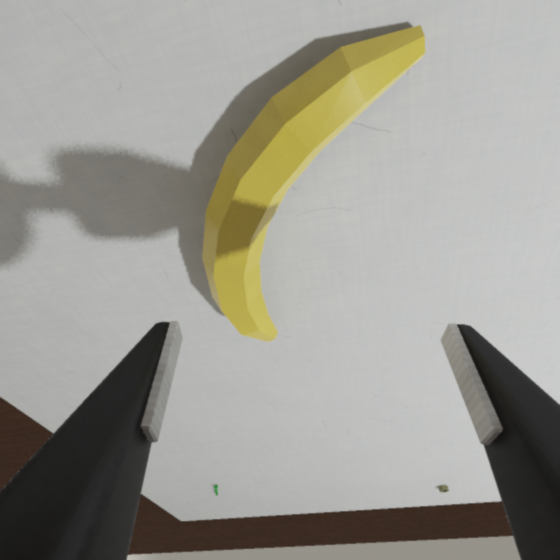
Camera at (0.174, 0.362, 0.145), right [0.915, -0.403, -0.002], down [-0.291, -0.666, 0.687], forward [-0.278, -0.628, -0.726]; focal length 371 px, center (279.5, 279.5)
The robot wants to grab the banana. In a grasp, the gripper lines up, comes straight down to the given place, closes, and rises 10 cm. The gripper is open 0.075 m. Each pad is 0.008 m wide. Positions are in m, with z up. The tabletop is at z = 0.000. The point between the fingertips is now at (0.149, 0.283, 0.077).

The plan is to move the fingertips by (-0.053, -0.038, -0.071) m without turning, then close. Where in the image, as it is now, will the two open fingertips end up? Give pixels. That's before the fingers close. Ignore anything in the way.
(164, 290) and (306, 291)

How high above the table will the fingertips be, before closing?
0.006 m

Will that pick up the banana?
Yes

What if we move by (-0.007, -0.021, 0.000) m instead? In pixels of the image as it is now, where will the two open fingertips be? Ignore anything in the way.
(199, 371) and (429, 373)

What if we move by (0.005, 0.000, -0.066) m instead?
(222, 199) and (404, 201)

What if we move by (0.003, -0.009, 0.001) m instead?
(205, 345) and (457, 347)

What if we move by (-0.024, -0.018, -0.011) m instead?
(159, 351) and (369, 352)

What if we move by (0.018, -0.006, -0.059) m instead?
(257, 209) and (445, 211)

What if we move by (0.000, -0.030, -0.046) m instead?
(242, 285) and (418, 286)
